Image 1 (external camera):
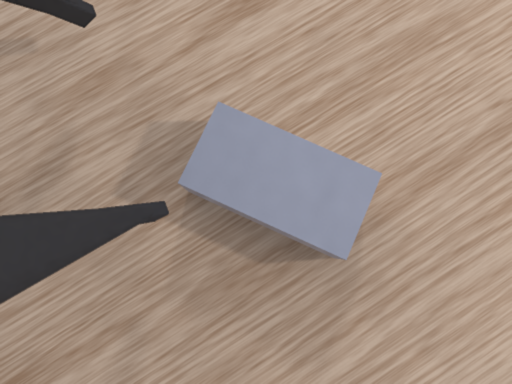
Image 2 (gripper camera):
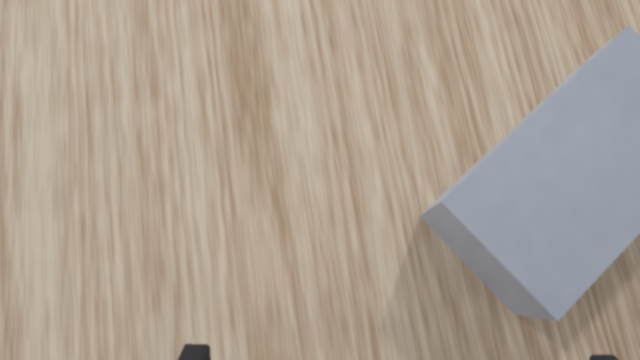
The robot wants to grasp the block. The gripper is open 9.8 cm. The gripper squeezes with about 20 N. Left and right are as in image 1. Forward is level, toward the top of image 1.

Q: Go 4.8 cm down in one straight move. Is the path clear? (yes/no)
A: no
